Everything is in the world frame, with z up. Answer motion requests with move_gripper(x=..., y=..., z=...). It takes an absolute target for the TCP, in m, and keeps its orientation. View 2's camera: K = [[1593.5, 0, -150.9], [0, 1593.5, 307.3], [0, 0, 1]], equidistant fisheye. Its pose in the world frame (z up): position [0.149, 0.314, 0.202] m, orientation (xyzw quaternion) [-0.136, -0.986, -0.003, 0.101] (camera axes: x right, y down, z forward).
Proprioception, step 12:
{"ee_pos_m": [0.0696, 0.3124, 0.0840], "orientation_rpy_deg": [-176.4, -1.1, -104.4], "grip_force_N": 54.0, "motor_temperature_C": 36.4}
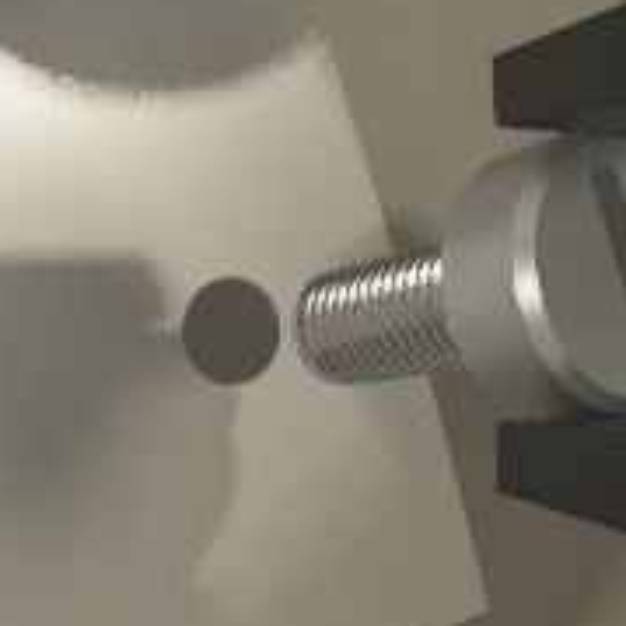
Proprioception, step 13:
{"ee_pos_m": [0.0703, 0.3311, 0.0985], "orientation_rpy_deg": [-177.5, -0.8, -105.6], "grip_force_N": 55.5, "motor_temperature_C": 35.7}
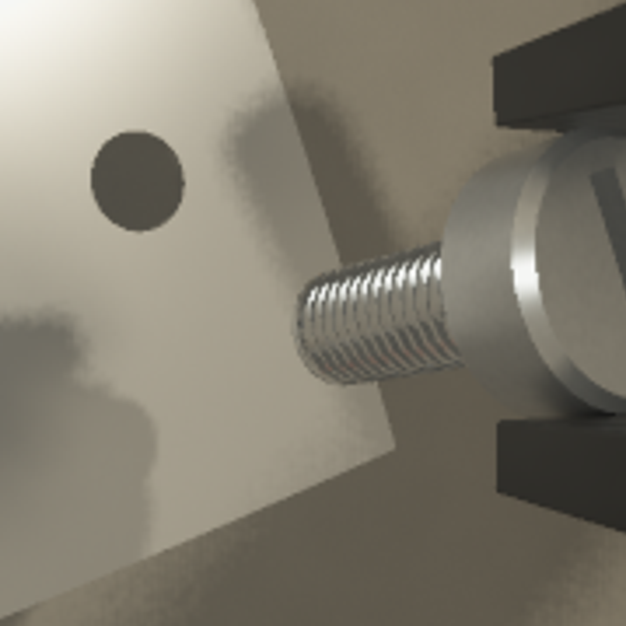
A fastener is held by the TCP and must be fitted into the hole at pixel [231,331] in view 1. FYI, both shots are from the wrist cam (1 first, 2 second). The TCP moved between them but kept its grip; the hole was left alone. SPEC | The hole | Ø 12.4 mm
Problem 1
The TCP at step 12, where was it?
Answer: [0.0696, 0.3124, 0.0840]

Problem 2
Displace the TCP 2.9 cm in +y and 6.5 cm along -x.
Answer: move_gripper(x=0.0053, y=0.3601, z=0.0985)
